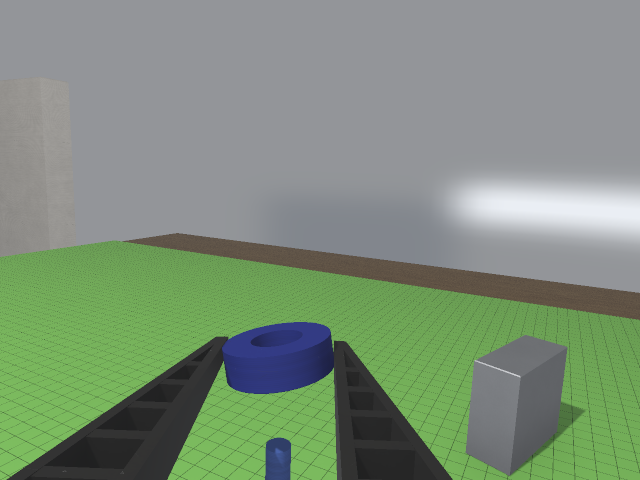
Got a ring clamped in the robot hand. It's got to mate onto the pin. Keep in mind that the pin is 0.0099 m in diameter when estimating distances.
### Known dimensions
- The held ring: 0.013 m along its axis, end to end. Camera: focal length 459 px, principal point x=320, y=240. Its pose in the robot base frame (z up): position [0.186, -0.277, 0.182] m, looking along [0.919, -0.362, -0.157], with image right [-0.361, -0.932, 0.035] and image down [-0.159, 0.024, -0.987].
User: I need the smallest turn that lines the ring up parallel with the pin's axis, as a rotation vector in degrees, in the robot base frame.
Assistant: [7, -7, 0]

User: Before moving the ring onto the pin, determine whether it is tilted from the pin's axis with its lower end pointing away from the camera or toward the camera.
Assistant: Toward

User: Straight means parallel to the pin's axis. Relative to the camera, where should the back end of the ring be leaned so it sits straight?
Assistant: Toward the camera

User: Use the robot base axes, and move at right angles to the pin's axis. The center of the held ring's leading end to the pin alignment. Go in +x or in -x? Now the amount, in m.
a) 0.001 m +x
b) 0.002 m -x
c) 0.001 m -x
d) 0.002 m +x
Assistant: d

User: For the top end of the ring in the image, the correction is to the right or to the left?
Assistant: right

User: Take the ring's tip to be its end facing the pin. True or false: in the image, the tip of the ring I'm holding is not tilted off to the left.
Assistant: True

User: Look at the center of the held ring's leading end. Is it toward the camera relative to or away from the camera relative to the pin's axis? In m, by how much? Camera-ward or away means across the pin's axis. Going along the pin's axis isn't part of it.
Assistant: Toward, 0.002 m

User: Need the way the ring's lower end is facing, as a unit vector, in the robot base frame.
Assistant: [-0.12, -0.12, -0.99]
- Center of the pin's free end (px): x=278, y=445
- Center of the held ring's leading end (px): x=281, y=370
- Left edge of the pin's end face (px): x=265, y=445
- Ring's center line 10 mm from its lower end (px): x=277, y=344
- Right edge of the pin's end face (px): x=291, y=444
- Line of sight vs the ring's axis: 69.7°
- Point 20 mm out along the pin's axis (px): x=279, y=397

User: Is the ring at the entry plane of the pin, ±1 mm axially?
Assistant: No
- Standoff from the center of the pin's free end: 0.032 m
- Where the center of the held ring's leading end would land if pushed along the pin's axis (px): x=279, y=447
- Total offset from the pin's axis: 0.002 m
